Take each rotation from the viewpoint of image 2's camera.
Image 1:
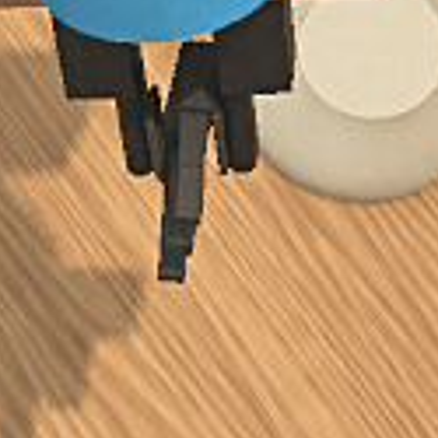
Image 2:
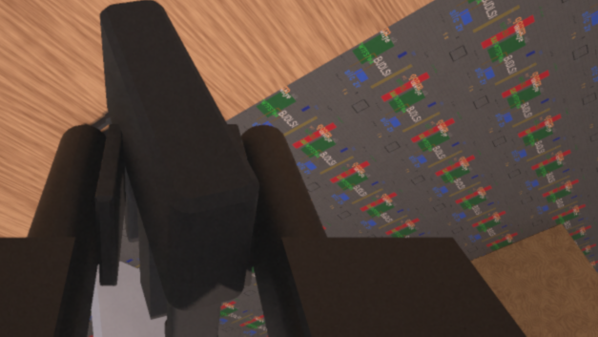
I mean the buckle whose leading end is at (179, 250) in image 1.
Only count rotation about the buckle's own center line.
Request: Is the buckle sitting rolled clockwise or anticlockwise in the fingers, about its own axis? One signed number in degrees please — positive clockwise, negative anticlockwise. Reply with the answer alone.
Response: -15
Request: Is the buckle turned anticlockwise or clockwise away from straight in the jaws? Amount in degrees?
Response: 15 deg anticlockwise
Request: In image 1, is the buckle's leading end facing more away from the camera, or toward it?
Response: toward
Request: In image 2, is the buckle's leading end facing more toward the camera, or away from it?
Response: away
